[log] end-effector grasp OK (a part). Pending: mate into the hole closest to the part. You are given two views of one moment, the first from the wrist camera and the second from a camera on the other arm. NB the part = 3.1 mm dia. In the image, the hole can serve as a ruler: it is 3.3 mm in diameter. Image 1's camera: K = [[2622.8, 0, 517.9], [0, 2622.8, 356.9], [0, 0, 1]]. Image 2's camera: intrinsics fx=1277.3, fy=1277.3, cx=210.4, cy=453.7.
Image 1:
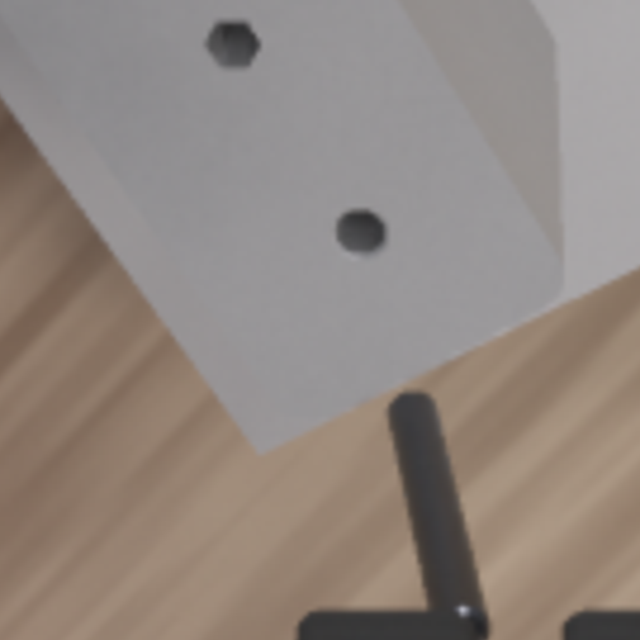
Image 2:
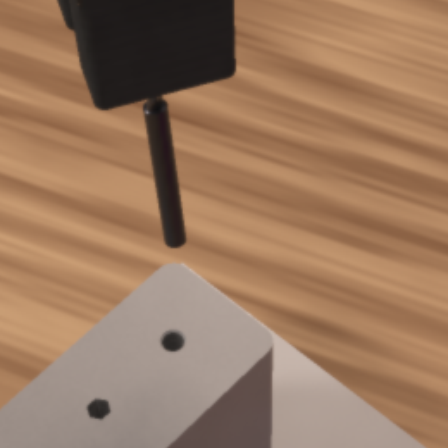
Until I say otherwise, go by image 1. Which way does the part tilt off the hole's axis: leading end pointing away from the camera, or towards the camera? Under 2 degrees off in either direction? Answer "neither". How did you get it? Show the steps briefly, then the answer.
Leading end at (411, 409)
10 mm back along its center line: (431, 497)
If it were straight, that would be at (405, 499)
The difference has a component of 3.0 px towards the camera
At about 14.91 px/mm, that's 3.0 / 14.91 = 0.2 mm
Its back end leans asin(0.2 / 10) = 1° that way, so its leading end points away from the camera
Answer: neither
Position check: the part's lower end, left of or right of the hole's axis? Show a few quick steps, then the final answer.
Leading end at (411, 409), hole at (359, 234)
Gap along the axis ≈ 18.0 mm
Pushed straight in, it lands at (421, 271)
Its miss has a component of 65.0 px right
Scale that way ≈ 15.22 px/mm
Offset = 65.0 / 15.22 = 4.3 mm
Answer: right
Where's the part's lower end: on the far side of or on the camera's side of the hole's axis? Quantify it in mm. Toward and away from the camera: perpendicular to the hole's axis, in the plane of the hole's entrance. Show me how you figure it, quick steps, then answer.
Image 1: leading end at (411, 409), hole at (359, 234)
Image 2: leading end at (175, 241), hole at (173, 340)
Let g be the gap along the axis, d the offset away from image 1's camera, and s the offset to the right in image 1
s ≈ 4.3 mm
In image 1 it looks 10.1 mm out along the axis: 0.45 g + 0.89 d - 0.02 s = 10.1
In image 2 it looks 1.9 mm across the axis (right is positive): 1.0 d - 0.08 s = 1.9
Solving: g = 18.2 mm, d = 2.2 mm
Answer: far side, 2.2 mm
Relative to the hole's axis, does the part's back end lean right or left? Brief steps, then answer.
Leading end at (411, 409)
10 mm back along its center line: (431, 497)
If it were straight, that would be at (405, 499)
The difference has a component of 26.0 px right
At about 17.63 px/mm, that's 26.0 / 17.63 = 1.5 mm
Its back end leans asin(1.5 / 10) = 9° that way, so its leading end points left
Answer: right
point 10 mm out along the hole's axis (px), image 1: (351, 306)
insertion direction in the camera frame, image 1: [0.00, -0.49, 0.87]
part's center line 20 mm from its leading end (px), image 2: (158, 127)
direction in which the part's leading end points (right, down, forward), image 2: [0.08, 0.57, 0.82]
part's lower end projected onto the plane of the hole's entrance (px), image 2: (182, 314)
